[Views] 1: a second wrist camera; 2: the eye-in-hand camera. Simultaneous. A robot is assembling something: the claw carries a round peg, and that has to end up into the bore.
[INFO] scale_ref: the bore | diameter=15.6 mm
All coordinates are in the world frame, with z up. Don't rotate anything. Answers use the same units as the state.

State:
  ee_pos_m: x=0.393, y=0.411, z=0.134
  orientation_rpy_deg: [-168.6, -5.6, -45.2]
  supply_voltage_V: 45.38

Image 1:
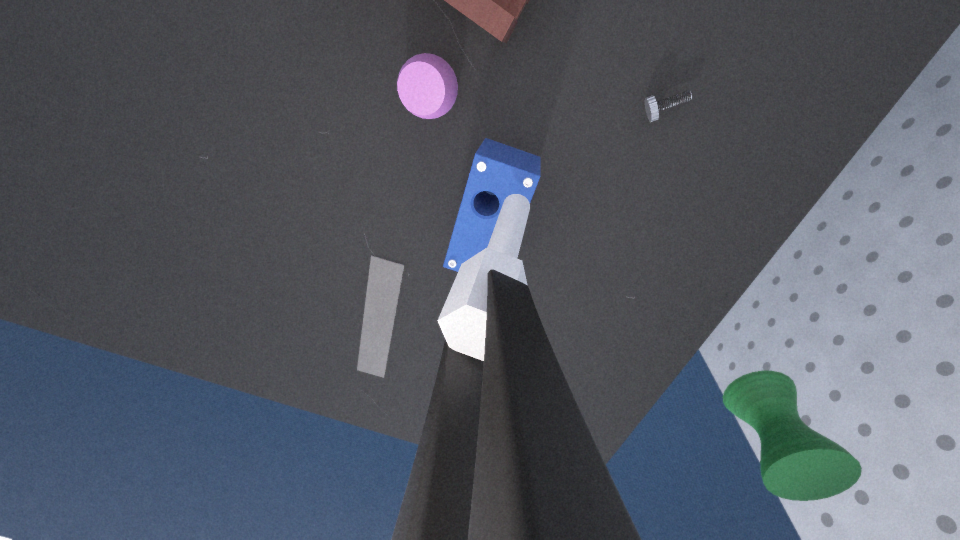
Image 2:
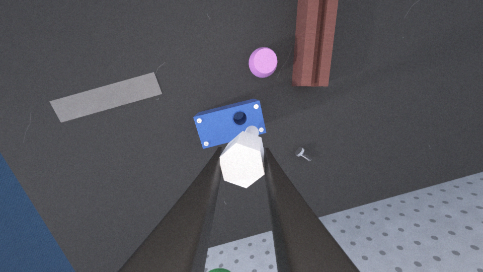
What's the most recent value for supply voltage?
45.38 V

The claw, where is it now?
x=0.393, y=0.411, z=0.134
